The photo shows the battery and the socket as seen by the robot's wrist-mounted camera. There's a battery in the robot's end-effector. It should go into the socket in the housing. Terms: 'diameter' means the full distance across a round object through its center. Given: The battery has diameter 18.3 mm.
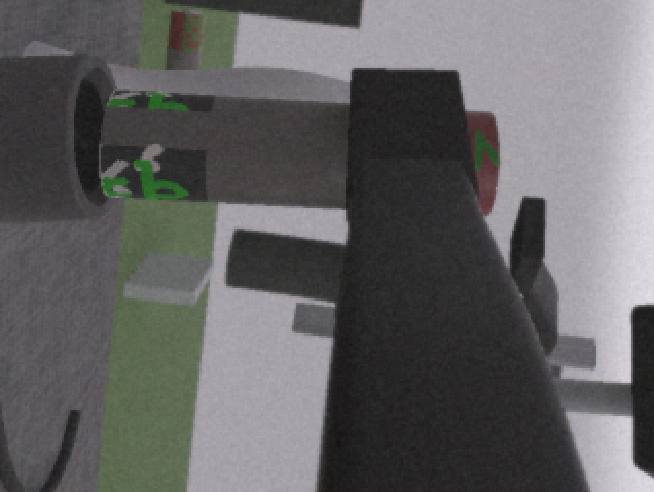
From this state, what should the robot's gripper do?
Swing the battery's tail end 6° up in the image and 4° towards the camera, pivoting on its leading end. Move the battery 1 mm up in the image and 2 mm towards the camera. Then push it straight in.
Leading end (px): (111, 142)
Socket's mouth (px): (98, 135)
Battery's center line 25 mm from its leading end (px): (258, 151)
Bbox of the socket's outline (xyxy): [78, 78, 116, 193]
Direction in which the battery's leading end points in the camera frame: [-1.00, -0.06, -0.05]
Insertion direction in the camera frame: [-1.00, 0.04, 0.02]
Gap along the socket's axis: 2 mm
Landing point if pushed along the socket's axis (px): (102, 143)
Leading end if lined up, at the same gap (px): (108, 135)
